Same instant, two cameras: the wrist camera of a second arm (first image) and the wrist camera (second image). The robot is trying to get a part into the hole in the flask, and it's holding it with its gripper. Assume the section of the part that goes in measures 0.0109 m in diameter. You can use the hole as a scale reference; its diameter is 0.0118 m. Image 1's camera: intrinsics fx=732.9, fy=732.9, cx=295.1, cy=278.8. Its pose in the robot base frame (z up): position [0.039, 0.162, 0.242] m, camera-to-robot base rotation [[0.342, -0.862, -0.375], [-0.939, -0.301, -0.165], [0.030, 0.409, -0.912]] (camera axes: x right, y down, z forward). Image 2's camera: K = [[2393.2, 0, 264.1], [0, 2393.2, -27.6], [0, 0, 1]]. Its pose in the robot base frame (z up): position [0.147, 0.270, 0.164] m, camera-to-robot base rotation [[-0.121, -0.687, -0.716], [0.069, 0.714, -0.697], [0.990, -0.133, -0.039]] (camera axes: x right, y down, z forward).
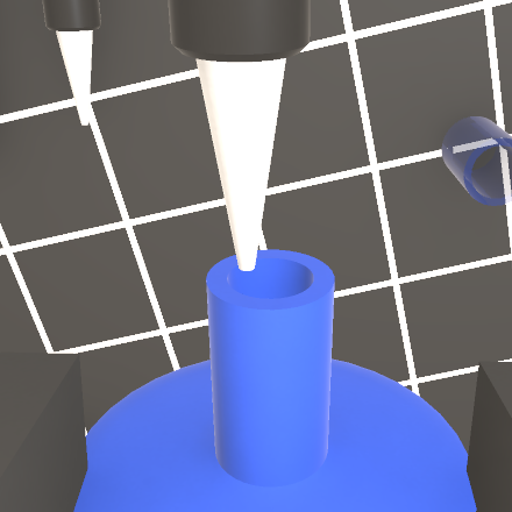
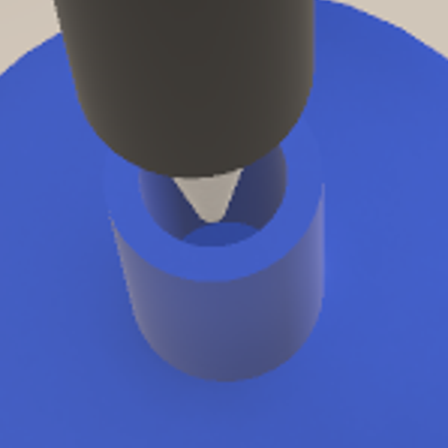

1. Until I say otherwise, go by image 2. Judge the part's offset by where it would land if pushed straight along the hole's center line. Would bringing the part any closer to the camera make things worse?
Yes

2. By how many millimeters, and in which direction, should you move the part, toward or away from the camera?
3.2 mm away from the camera
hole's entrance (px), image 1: (270, 277)
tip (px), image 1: (246, 267)
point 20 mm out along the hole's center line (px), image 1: (269, 134)
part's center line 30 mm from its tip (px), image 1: (240, 38)
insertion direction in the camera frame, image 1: [-0.01, 0.88, 0.47]
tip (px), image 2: (211, 209)
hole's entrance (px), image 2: (213, 175)
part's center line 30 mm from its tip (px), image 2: (193, 63)
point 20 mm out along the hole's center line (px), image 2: (201, 81)
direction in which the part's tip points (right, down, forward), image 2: [0.02, 0.41, 0.91]
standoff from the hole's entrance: 1.4 mm
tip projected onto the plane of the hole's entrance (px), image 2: (212, 214)
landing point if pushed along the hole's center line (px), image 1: (247, 276)
